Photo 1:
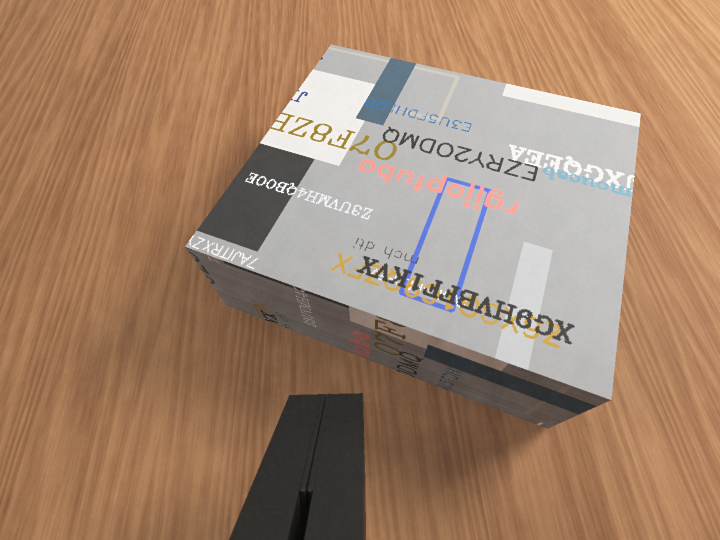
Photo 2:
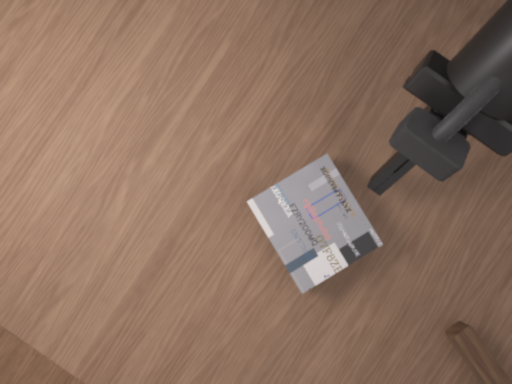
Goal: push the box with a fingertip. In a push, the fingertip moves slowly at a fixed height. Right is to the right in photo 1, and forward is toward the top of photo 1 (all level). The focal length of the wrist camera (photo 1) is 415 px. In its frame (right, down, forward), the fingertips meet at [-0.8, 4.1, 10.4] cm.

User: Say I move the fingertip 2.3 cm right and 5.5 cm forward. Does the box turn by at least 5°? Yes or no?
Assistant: No

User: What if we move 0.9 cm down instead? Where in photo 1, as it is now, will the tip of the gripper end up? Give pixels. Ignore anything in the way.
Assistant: [330, 439]

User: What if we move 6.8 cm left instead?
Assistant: [59, 435]

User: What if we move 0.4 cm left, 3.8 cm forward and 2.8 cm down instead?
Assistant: [329, 331]

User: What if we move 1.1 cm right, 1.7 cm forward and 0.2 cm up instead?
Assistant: [372, 363]

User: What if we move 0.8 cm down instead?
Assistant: [330, 439]

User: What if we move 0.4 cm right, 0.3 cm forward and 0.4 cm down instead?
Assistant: [345, 424]
